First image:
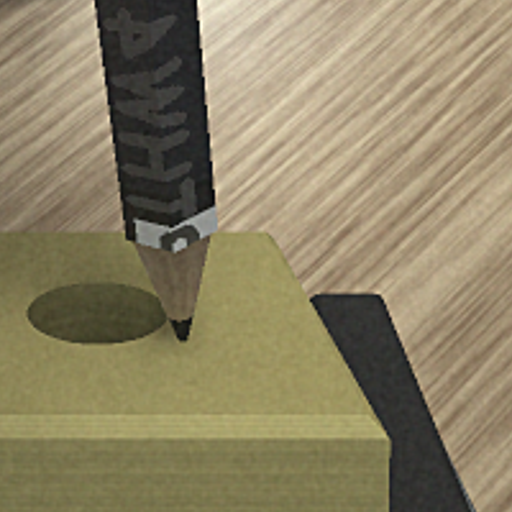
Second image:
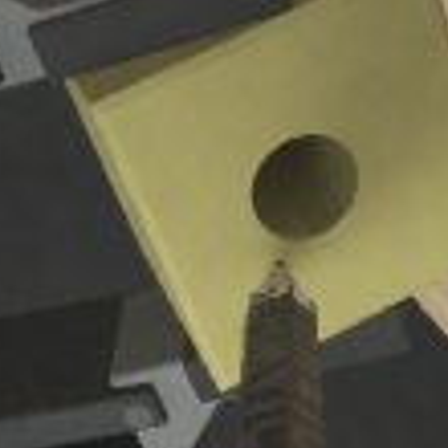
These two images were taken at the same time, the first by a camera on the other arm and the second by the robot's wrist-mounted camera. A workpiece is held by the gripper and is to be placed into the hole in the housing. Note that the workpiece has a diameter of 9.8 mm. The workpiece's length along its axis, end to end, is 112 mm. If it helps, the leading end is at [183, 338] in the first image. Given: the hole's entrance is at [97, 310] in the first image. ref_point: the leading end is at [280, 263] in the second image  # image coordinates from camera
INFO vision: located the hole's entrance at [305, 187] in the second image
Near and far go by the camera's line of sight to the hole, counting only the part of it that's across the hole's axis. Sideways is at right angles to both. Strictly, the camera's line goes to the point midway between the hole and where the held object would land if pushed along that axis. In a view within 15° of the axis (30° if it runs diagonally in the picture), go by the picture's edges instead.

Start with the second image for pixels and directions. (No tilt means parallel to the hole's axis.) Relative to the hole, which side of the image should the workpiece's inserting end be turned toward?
Left

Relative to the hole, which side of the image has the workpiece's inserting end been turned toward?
Right

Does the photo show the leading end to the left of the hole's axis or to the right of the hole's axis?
Left

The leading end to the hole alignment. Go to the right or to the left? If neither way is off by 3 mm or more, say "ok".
Right

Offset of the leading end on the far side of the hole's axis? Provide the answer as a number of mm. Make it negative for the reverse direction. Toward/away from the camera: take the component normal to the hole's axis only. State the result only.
6.5

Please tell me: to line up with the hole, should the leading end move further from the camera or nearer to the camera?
Nearer

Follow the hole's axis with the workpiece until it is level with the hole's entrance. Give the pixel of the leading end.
[279, 262]

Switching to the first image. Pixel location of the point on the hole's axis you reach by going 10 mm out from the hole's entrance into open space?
[97, 218]

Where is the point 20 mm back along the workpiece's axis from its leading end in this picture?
[163, 166]

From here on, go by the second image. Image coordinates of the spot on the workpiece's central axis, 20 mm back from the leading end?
[279, 339]

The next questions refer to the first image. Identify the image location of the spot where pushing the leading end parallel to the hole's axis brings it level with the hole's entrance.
[183, 341]

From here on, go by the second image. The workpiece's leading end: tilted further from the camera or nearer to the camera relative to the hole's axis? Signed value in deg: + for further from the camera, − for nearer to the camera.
12

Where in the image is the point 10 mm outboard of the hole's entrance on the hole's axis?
[333, 219]
